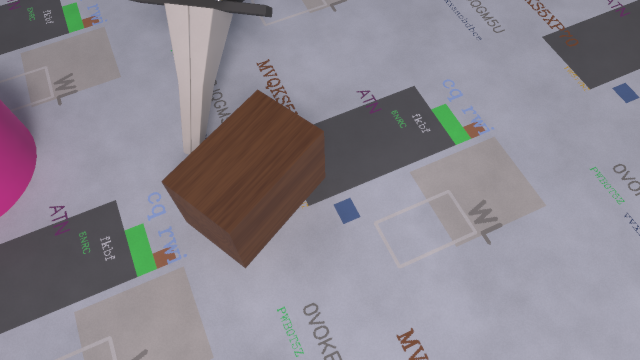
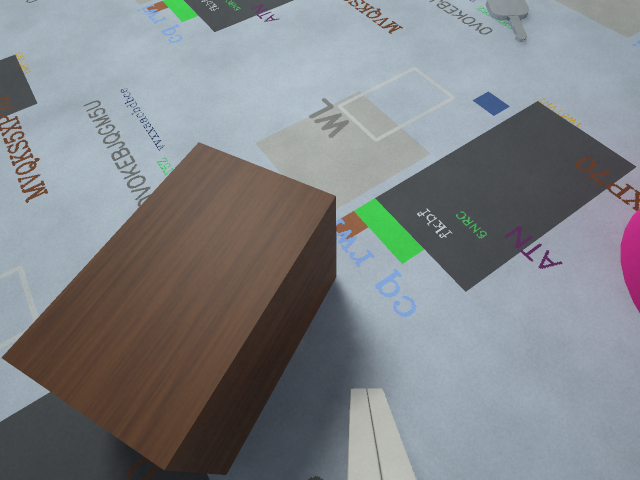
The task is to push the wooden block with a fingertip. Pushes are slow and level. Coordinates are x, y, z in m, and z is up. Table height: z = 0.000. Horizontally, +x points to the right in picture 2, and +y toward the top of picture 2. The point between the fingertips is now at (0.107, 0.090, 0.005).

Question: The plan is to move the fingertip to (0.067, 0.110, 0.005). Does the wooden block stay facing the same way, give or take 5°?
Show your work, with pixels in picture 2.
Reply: The push goes from (366, 396) to (252, 339).
In picture 2, it goes mostly left.
The center of mass is at (212, 306). Projected to the push's height, it's at (228, 329).
The push's line passes through the center of mass.
Pushing left, through the center of mass, slides it with almost no turn.
Answer: Yes

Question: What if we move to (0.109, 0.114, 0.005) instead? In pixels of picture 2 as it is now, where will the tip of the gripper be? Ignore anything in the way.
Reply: (368, 329)
